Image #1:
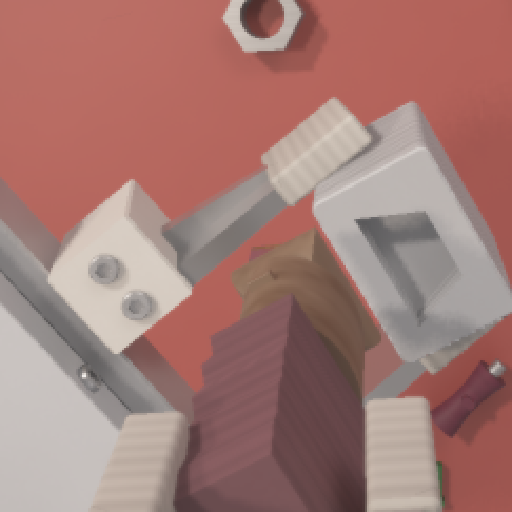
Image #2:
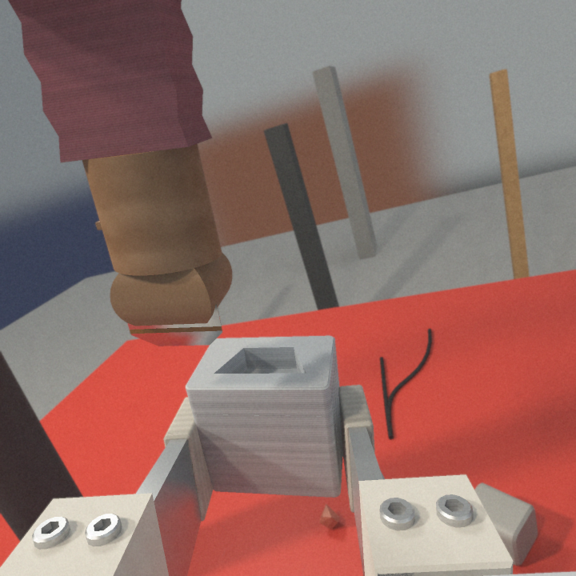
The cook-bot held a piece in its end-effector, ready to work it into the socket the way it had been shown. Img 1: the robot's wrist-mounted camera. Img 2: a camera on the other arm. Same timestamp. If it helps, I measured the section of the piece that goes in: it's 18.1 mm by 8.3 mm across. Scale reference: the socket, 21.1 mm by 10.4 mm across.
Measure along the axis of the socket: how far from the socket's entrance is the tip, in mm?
13.8 mm
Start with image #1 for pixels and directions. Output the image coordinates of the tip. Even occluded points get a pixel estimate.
(309, 275)
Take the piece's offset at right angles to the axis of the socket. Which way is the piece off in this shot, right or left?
It's off to the left.
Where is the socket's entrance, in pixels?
(415, 258)
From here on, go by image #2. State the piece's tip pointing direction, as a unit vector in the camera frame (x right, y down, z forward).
[0.13, 0.90, 0.41]
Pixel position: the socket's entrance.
(263, 359)
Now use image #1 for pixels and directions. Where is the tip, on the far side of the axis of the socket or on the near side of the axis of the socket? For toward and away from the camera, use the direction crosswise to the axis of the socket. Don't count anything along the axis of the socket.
Near side
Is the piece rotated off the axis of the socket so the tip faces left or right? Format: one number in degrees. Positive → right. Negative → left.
0
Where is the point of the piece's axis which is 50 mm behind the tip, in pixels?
(290, 451)
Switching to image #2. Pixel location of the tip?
(188, 338)
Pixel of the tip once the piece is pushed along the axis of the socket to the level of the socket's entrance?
(203, 395)
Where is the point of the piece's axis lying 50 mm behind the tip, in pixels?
(113, 50)
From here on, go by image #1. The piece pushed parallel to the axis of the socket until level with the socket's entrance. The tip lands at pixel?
(313, 243)
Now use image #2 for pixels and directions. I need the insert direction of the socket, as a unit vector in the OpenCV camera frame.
[0.12, 0.90, 0.41]
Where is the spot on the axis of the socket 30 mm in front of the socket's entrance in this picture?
(241, 235)
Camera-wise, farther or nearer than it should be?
Nearer
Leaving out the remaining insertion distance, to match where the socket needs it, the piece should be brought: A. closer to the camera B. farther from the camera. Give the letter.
B
